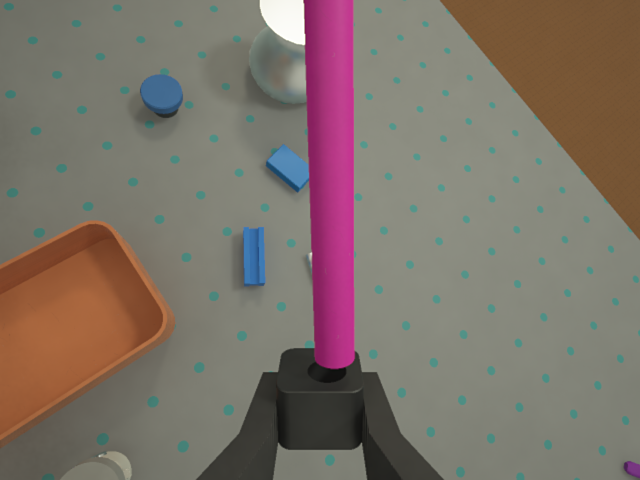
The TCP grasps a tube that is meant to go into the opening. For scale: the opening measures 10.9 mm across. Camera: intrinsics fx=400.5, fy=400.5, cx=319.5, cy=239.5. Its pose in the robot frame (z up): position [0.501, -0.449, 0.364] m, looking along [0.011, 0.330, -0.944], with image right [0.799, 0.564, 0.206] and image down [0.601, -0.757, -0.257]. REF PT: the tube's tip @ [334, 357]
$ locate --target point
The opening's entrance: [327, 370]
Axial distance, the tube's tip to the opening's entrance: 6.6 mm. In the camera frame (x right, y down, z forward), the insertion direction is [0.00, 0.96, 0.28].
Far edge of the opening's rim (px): [327, 359]
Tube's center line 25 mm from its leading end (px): [333, 267]
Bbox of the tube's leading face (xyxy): [314, 346, 354, 368]
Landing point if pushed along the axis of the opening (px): [334, 378]
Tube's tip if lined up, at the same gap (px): [327, 349]
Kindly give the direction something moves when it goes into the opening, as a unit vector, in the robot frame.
[0.58, -0.64, -0.51]
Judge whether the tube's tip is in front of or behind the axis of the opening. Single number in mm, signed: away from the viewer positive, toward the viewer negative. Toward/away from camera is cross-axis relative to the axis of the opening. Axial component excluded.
-4
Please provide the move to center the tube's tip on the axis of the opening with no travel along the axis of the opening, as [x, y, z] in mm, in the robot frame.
[-2.1, 0.8, -3.4]
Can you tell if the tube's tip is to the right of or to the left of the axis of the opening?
Right
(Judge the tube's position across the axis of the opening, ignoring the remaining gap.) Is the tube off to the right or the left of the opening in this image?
The right
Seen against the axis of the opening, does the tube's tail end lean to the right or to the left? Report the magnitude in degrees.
1° left
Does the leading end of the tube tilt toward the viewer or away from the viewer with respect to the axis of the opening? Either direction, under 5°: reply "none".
none
